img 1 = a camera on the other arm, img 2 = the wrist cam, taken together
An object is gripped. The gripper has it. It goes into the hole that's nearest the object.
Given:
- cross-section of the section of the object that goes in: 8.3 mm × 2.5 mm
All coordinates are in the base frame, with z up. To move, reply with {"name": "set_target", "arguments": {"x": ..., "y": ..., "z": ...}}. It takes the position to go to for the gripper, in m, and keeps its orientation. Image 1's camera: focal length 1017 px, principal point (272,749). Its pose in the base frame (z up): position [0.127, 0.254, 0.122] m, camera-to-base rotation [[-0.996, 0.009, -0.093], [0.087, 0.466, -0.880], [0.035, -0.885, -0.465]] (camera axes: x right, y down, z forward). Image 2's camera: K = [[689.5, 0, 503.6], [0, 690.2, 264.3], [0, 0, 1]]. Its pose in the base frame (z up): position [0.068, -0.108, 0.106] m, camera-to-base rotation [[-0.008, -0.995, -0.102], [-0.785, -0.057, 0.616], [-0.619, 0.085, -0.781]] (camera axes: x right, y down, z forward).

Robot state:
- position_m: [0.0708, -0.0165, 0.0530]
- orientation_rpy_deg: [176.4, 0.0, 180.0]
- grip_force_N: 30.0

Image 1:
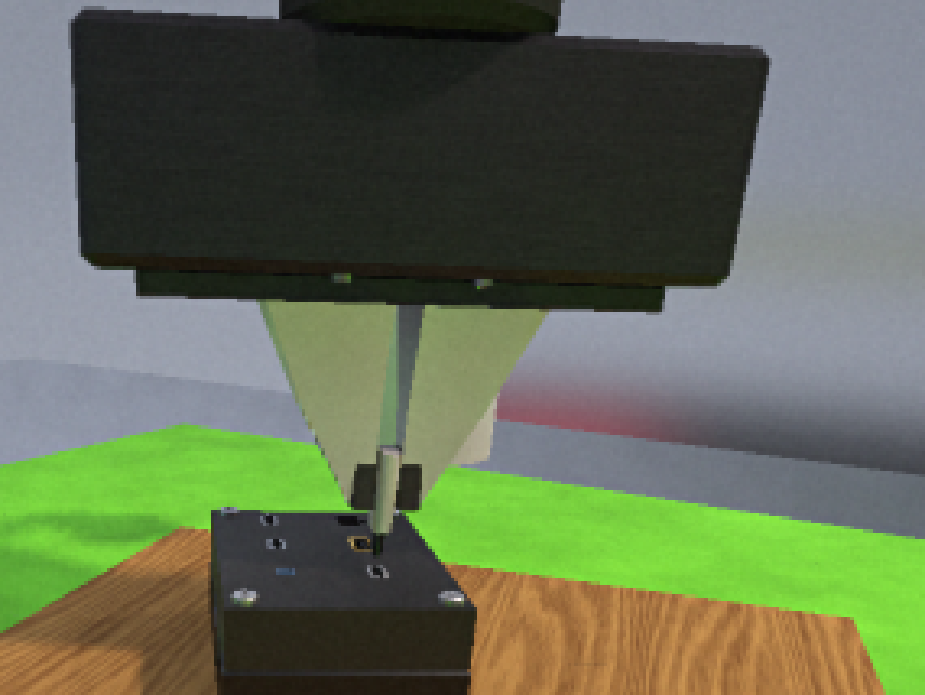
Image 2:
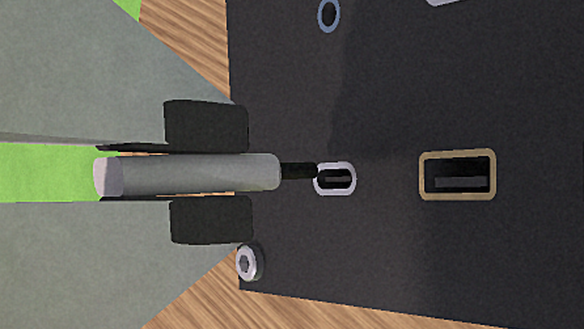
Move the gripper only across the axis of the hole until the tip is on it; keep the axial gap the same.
{"name": "set_target", "arguments": {"x": 0.0696, "y": -0.0165, "z": 0.0530}}
